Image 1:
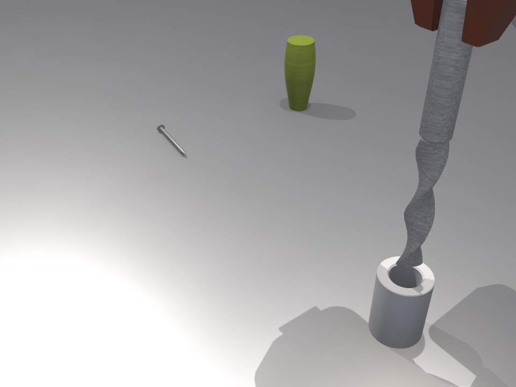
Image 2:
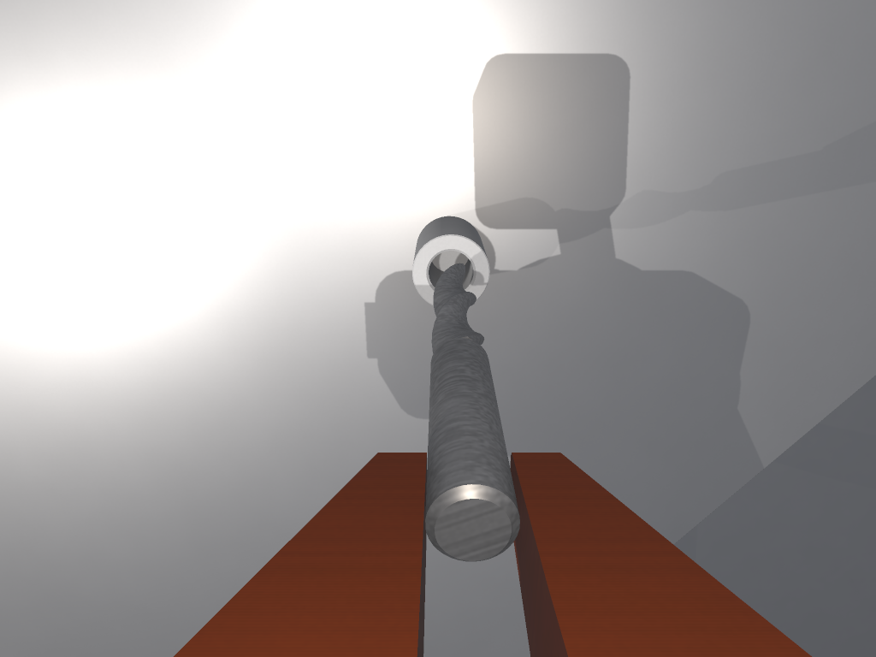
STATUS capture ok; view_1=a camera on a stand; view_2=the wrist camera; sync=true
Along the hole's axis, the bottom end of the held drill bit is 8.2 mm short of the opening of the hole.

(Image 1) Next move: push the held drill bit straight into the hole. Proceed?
Yes. It's lined up and straight, so slide it straight in.
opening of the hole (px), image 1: (405,275)
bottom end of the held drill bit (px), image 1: (409,262)
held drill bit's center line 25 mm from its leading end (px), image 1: (417,221)
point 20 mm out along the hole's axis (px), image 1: (412,243)
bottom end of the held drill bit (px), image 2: (453,279)
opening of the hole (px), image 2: (451,273)
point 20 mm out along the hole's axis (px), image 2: (452,290)
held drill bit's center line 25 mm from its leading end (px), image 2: (455,303)
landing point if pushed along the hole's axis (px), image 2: (452,273)
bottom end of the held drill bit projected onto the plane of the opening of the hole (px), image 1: (406,275)
